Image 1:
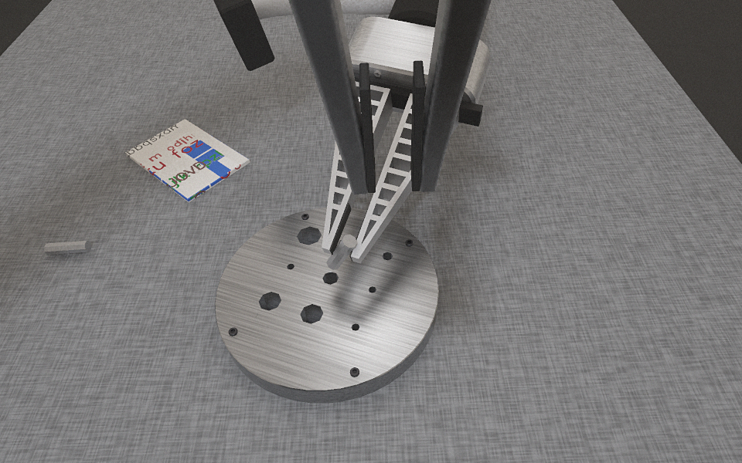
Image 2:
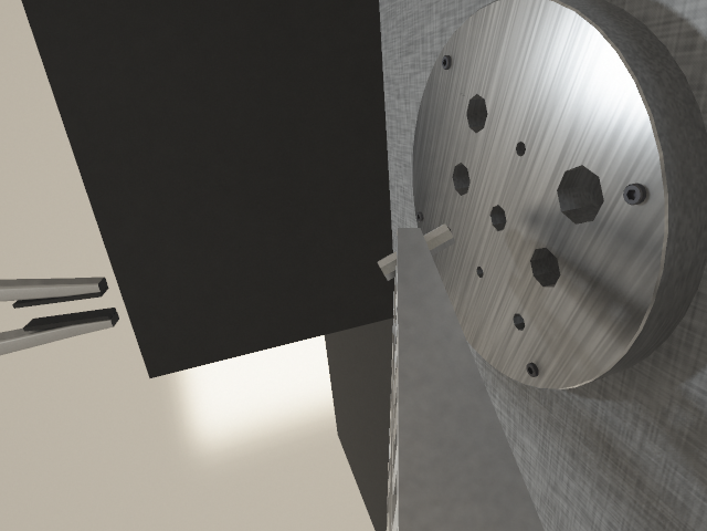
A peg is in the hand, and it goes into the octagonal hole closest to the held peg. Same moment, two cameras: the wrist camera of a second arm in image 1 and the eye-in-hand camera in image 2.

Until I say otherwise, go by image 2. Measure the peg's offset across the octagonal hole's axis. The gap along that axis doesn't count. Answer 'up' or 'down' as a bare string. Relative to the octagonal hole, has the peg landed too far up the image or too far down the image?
down
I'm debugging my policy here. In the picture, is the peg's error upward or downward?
Downward
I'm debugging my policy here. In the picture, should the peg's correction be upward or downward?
Upward
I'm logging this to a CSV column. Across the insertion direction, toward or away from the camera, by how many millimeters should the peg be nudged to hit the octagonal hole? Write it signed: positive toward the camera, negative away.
4.5
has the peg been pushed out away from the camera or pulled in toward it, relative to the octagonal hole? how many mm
pushed out away from the camera, 4.5 mm
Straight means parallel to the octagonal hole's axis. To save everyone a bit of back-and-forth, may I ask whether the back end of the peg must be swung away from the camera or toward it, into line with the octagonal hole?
Toward
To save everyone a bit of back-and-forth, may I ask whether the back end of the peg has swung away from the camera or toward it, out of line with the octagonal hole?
Away
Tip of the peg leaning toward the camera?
Yes
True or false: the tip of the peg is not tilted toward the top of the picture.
False
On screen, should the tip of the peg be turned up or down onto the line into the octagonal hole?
down
